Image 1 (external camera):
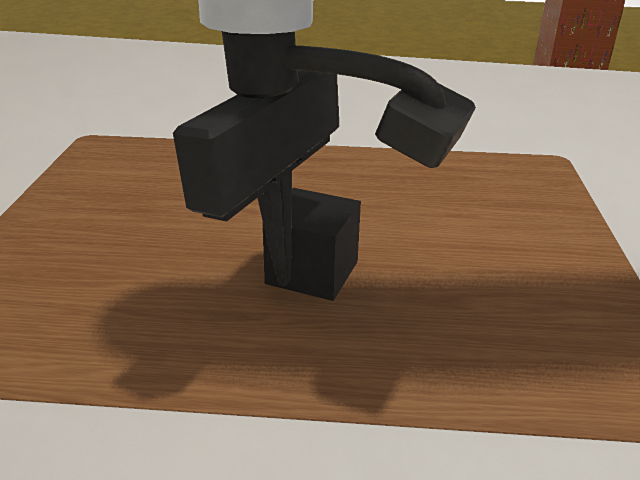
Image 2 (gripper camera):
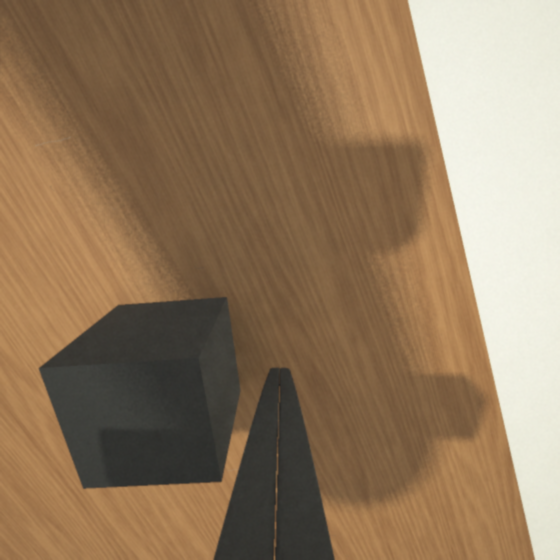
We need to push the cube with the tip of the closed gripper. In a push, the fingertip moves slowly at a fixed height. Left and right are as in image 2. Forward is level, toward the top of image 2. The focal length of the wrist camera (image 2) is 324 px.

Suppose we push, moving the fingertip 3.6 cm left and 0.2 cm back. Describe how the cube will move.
It slides along with almost no turn.

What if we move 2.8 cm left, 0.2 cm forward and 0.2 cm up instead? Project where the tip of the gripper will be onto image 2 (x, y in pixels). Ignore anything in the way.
(218, 369)

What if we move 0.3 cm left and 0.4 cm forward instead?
(273, 362)

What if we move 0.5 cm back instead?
(279, 380)

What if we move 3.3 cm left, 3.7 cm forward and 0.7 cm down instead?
(206, 291)

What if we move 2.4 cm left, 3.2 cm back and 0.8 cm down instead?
(234, 414)
